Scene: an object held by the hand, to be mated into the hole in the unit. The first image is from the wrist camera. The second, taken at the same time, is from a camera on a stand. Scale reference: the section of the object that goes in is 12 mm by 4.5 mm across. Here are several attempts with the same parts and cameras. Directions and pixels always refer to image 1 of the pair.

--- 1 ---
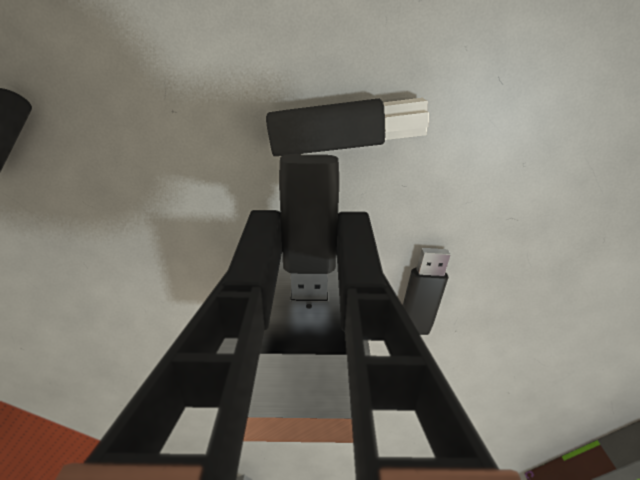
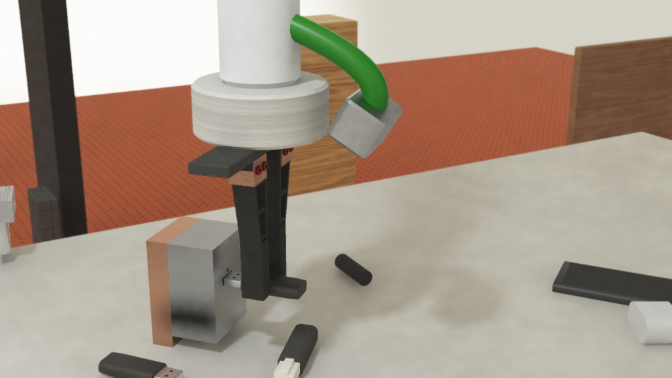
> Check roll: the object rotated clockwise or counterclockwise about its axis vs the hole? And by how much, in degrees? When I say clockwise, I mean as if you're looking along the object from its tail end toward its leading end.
0°
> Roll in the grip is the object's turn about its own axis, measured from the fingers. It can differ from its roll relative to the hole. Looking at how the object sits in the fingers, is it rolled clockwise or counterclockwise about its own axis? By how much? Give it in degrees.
0°
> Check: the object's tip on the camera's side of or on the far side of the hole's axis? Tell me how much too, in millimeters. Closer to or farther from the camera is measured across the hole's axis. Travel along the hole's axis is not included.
0 mm
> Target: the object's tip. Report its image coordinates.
[309, 295]

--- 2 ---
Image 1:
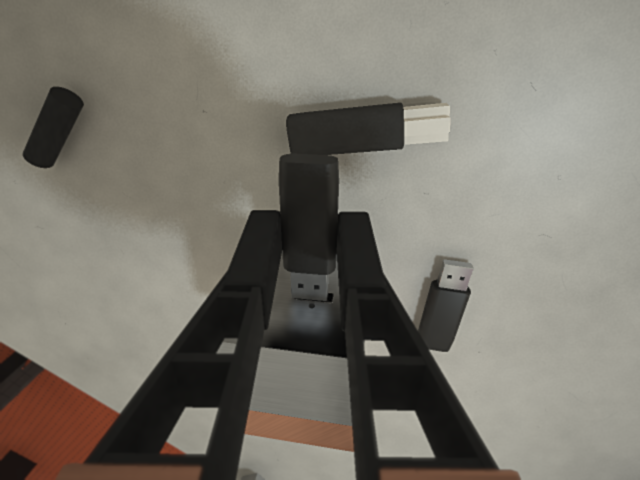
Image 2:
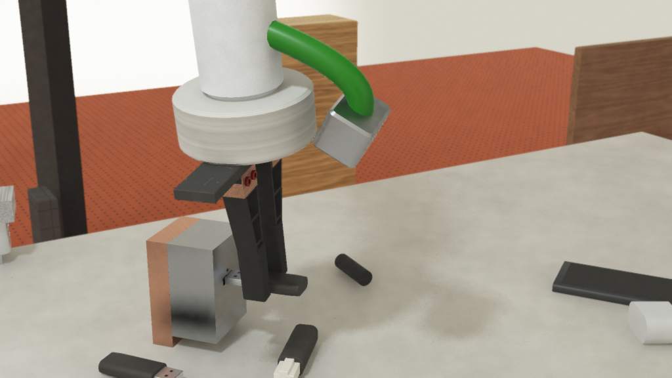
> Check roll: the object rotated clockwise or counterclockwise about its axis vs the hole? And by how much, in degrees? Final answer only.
1° counterclockwise
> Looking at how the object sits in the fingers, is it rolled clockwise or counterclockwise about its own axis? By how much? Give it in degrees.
7° clockwise
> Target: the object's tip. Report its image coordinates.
[309, 295]

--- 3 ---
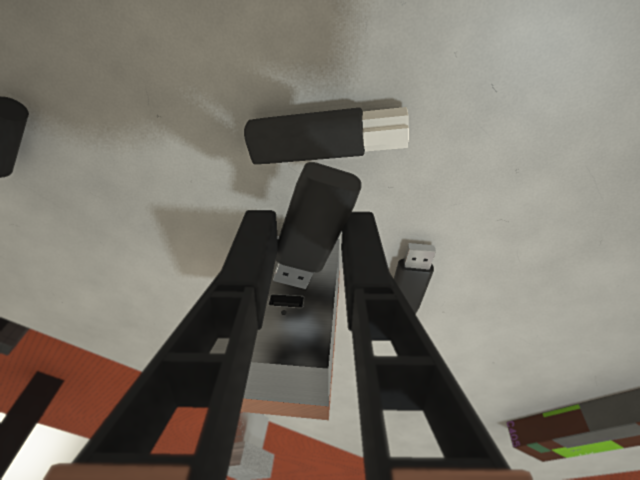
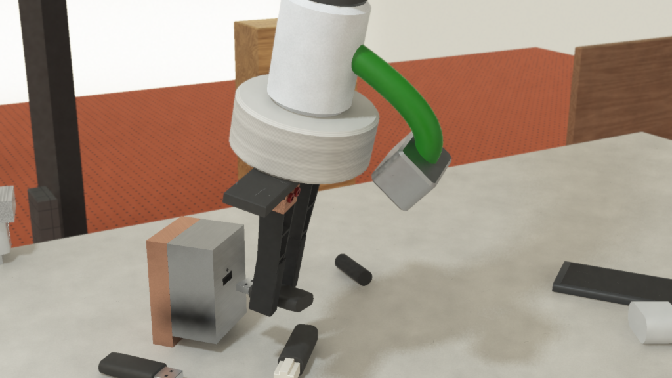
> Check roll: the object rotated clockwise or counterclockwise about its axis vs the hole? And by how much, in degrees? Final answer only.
1° counterclockwise
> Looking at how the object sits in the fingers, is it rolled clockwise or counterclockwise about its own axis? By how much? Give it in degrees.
4° clockwise
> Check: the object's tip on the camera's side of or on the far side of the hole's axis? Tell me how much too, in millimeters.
0 mm
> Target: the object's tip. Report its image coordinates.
[290, 280]

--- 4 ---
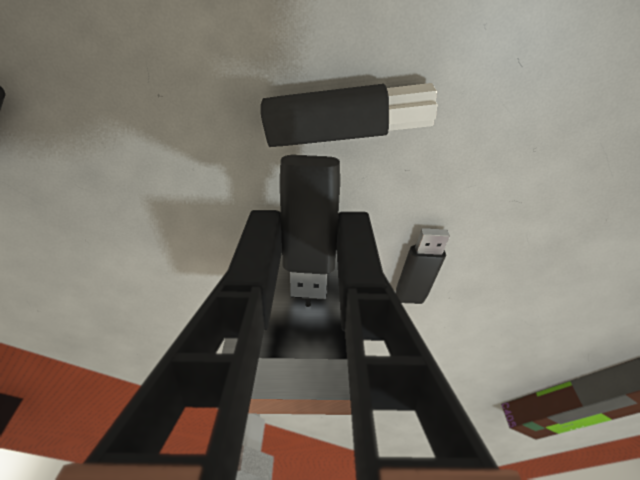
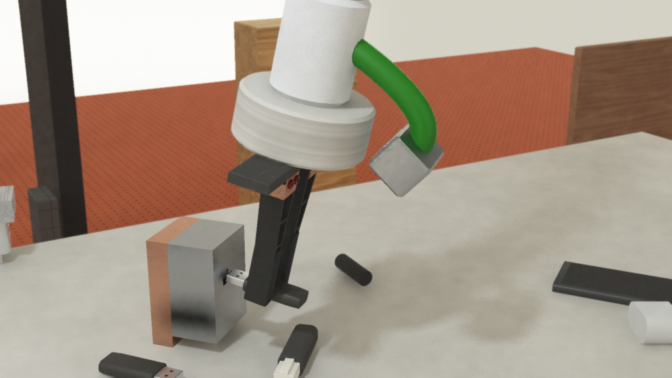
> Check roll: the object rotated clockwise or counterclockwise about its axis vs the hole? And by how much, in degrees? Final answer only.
4° clockwise
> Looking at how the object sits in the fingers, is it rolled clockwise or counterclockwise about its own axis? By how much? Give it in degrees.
4° clockwise
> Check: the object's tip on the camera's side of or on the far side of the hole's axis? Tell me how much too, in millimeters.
2 mm to the camera's side
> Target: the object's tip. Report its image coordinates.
[308, 293]
